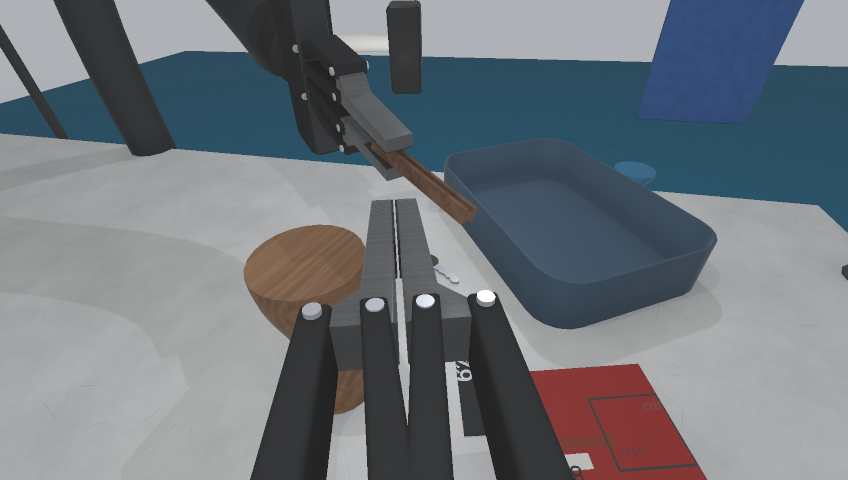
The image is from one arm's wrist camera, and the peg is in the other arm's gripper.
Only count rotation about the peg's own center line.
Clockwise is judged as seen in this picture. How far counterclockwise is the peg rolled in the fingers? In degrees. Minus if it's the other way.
-15
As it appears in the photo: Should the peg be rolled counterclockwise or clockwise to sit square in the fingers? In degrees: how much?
Counterclockwise, 15°
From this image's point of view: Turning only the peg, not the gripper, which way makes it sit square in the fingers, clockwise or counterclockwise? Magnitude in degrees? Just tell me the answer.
Counterclockwise, 15°
